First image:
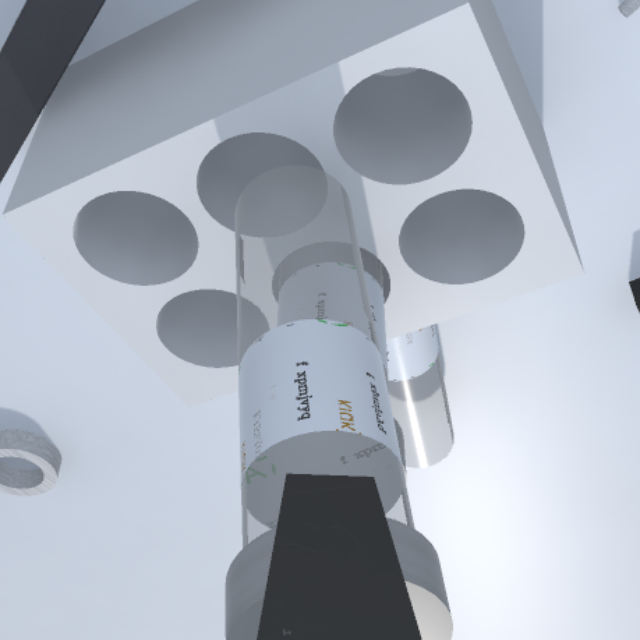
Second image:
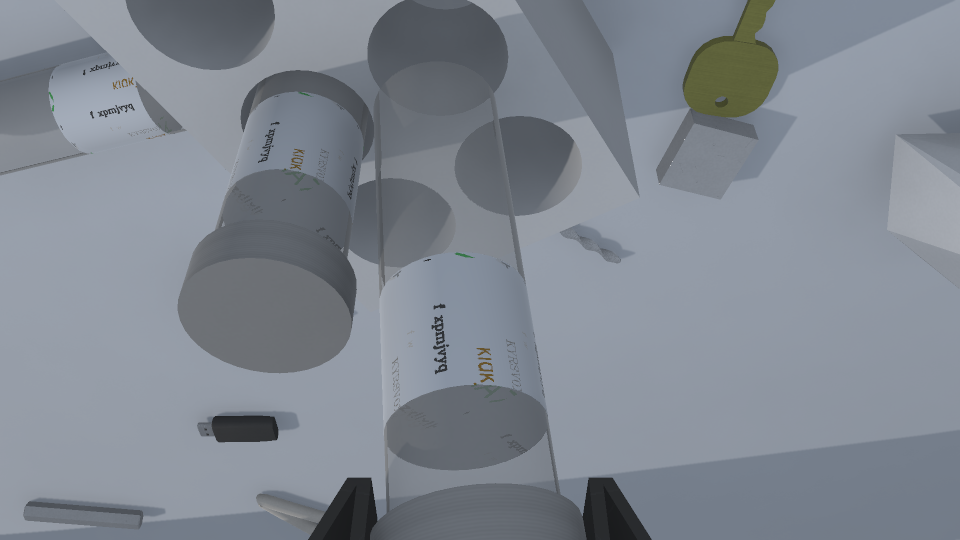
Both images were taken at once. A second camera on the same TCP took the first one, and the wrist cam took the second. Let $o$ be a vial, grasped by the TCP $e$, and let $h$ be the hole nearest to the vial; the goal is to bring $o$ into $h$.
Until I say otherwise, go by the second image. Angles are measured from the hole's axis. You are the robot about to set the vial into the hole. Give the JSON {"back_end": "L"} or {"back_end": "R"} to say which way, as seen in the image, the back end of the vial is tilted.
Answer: {"back_end": "R"}
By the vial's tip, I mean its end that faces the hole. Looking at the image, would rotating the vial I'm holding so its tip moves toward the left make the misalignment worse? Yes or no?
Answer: Yes
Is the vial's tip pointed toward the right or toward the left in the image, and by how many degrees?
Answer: Toward the left, 6°
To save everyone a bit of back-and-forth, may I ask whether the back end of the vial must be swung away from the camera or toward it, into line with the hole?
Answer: Toward
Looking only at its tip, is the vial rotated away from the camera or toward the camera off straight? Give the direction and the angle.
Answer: Toward the camera, 4°
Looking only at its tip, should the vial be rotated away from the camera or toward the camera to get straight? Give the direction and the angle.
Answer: Away from the camera, 4°
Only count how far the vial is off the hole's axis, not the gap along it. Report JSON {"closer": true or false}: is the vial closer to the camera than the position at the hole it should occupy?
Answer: {"closer": false}
